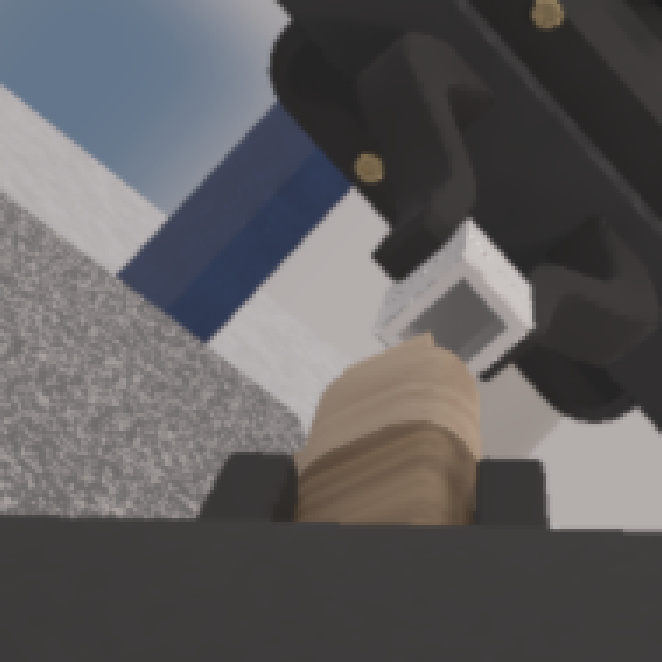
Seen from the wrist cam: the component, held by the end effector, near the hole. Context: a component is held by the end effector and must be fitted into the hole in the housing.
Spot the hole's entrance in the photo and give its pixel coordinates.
[452, 331]

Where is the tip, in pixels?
[401, 378]

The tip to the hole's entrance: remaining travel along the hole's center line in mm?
Can't tell exactly when looking along the axis: about 10 to 29 mm. A side view would settle it.

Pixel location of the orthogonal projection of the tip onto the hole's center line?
[444, 393]

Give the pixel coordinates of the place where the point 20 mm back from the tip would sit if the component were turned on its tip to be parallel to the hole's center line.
[386, 440]

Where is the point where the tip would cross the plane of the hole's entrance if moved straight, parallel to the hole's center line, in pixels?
[415, 318]

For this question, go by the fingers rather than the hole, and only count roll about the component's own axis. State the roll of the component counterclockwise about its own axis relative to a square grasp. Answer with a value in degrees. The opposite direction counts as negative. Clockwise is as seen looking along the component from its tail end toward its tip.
25

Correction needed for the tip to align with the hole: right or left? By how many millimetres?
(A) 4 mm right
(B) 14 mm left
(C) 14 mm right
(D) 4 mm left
A

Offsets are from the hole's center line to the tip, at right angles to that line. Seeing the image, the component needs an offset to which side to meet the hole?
The right

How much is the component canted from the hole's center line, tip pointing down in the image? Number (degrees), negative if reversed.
-1

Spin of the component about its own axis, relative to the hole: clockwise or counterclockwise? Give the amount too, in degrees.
17° clockwise

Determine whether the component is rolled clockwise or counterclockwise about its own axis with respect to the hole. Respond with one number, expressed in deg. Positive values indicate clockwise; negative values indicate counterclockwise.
17

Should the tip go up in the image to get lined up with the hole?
No
